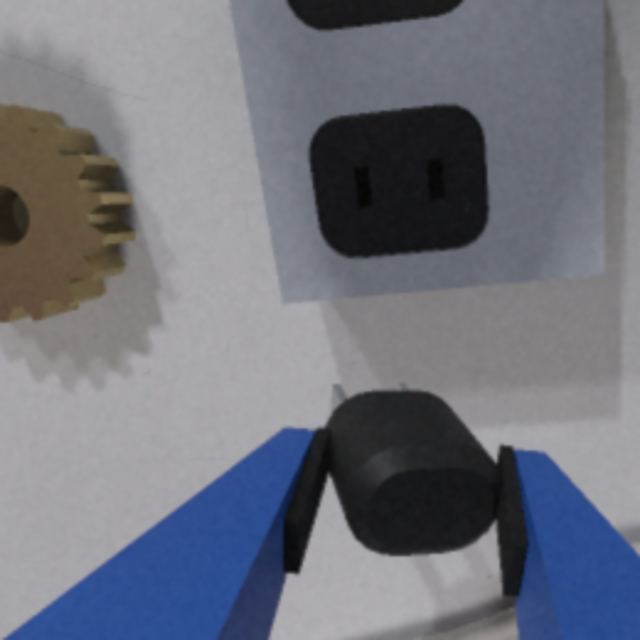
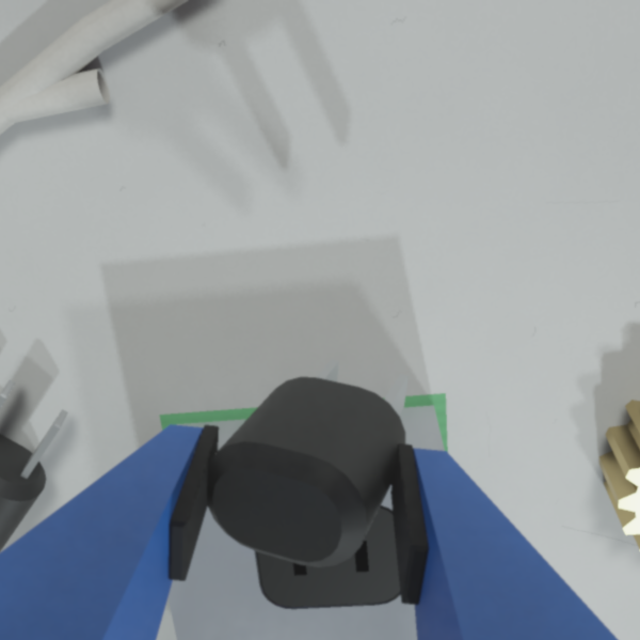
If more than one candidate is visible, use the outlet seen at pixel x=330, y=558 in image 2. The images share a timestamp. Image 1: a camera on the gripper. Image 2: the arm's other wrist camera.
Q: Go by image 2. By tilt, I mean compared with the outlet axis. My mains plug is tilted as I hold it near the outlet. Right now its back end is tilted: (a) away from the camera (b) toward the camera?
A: a

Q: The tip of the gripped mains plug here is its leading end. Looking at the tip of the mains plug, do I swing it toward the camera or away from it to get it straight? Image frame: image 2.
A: Away

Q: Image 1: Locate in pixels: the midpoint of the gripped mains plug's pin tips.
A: (367, 398)

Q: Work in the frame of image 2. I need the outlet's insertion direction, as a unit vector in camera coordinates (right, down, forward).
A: [0.07, -0.42, 0.91]

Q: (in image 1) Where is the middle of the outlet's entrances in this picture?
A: (399, 185)

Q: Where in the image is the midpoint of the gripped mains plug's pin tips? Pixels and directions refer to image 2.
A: (368, 382)

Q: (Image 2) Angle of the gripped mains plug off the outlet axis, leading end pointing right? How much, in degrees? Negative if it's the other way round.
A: 17

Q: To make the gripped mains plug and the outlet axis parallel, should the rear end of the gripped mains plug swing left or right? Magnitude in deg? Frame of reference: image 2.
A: Right, 17°

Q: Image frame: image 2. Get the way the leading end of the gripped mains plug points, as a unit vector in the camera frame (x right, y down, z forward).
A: [0.36, -0.43, 0.83]

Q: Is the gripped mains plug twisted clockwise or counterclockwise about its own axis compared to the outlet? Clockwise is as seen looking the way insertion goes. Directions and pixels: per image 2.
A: Clockwise

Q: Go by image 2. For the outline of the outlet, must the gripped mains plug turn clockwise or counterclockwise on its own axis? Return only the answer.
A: Counterclockwise

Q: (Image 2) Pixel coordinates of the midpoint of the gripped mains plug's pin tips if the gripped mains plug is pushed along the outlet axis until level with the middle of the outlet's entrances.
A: (367, 377)

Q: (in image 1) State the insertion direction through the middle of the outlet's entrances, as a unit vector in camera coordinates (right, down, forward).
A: [0.07, -0.42, 0.91]

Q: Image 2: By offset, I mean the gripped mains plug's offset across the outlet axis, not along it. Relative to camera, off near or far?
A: Near

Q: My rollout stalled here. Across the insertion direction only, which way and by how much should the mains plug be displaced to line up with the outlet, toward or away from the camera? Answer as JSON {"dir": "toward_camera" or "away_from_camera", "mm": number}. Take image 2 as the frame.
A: {"dir": "away_from_camera", "mm": 39.4}

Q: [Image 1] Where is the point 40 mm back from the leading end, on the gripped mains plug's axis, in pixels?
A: (421, 492)

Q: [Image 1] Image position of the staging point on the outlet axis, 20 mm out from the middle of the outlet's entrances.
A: (391, 204)

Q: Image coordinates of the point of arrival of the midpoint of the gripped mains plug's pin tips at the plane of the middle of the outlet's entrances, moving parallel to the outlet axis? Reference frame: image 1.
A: (368, 393)

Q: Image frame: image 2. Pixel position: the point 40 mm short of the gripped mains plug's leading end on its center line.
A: (289, 496)

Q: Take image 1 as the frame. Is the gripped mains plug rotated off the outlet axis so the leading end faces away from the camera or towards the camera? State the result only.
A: Away

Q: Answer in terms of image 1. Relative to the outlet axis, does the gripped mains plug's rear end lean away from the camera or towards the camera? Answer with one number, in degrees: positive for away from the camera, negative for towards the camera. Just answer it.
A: -7
